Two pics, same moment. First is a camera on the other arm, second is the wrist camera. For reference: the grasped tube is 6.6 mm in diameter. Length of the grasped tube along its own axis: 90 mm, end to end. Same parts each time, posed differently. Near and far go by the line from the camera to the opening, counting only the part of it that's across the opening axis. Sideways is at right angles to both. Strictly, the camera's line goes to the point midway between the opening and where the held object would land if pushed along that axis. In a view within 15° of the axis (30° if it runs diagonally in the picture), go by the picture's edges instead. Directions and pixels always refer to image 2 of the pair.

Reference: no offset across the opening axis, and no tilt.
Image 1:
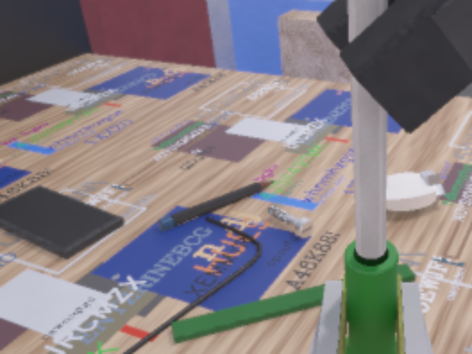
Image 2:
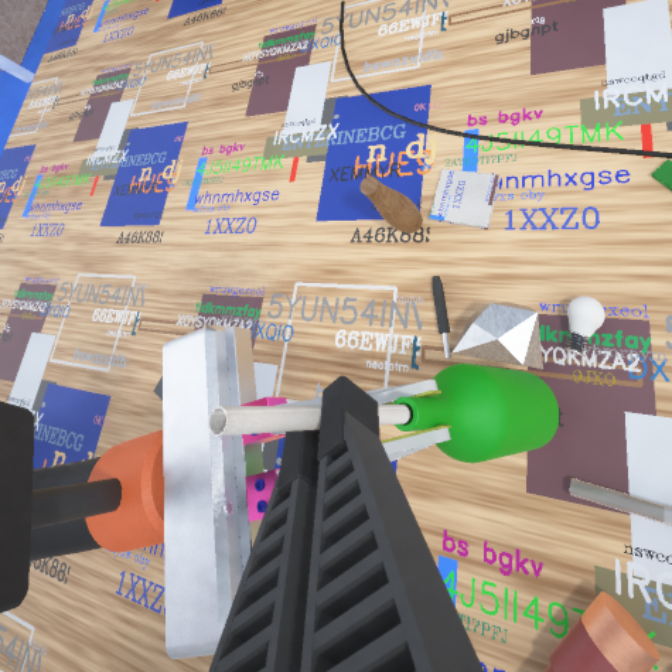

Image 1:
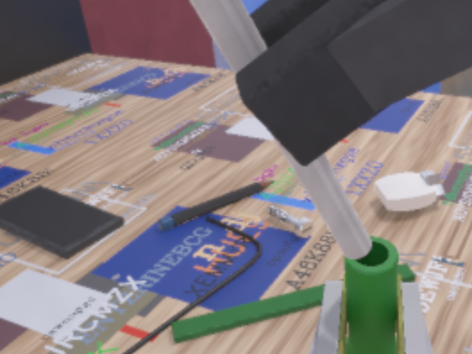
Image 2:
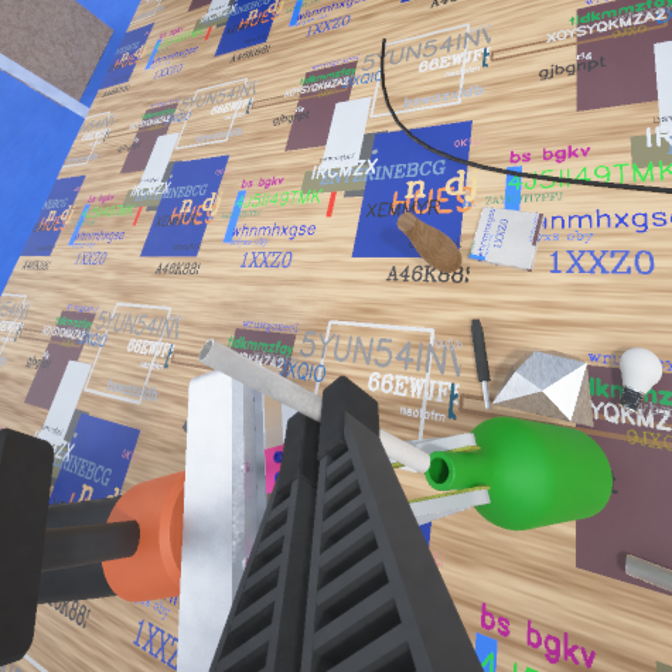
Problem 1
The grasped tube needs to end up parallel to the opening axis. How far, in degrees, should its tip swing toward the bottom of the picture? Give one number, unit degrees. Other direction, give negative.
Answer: -17
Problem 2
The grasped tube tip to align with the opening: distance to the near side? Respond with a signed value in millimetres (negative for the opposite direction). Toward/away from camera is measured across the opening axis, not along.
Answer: 3
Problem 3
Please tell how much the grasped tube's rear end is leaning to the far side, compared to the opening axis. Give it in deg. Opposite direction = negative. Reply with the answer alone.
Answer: 11
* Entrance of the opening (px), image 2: [438, 470]
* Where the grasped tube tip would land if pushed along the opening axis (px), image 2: [430, 462]
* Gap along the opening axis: 5 mm

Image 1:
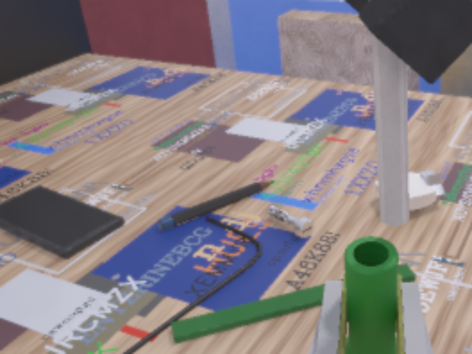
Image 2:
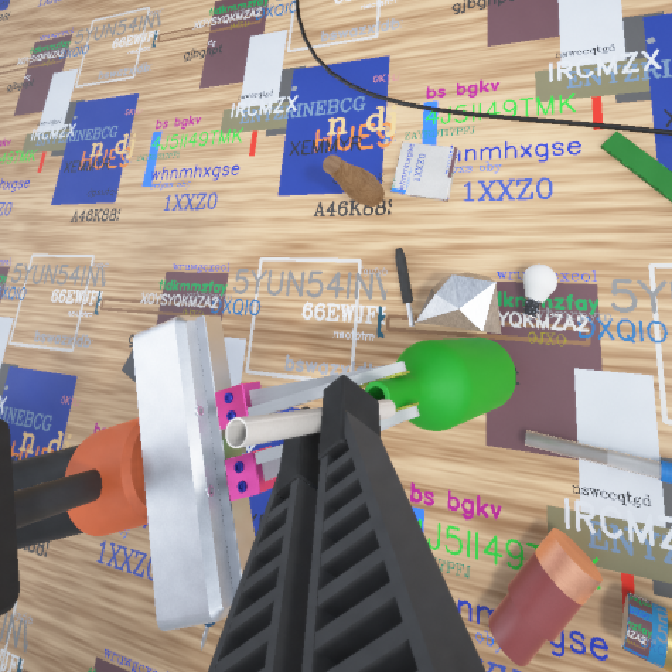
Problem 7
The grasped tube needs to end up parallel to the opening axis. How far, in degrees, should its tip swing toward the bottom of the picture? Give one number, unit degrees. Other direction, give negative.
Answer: -2
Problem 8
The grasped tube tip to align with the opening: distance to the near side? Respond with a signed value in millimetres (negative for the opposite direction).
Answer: -7
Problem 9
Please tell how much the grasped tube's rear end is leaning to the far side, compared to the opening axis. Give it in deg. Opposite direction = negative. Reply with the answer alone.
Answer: -5
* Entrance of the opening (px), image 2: [376, 397]
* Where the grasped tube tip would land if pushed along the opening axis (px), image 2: [393, 407]
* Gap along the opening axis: 5 mm

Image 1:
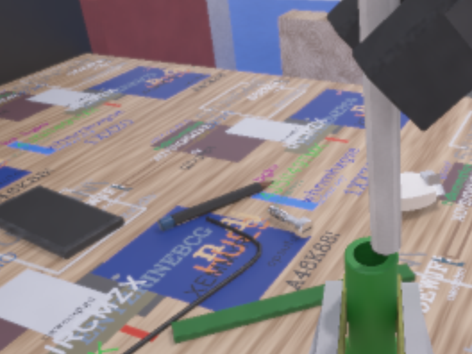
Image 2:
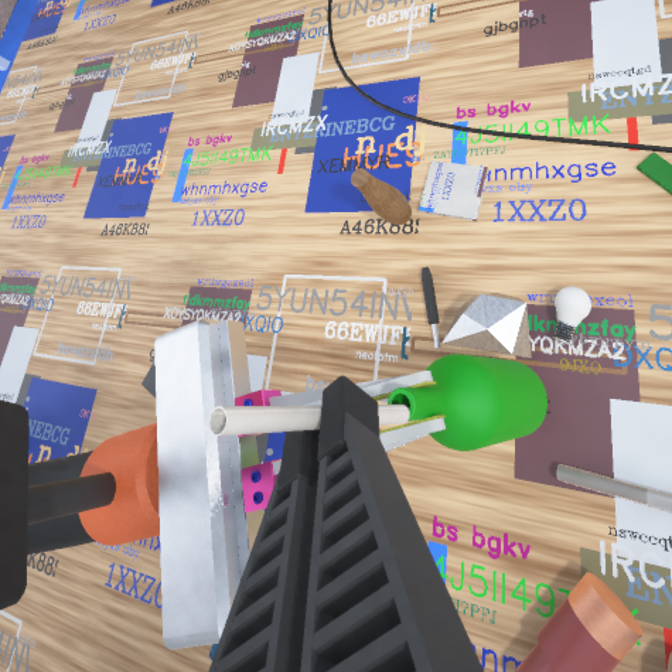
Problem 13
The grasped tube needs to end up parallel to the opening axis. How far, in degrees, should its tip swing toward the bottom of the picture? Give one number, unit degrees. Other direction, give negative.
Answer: -1
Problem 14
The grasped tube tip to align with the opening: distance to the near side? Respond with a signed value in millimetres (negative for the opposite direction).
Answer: -1
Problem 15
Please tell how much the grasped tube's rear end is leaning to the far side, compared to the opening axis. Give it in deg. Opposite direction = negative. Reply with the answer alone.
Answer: 2
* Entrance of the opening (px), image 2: [400, 404]
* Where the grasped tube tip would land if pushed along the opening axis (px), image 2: [404, 413]
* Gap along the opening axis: 2 mm
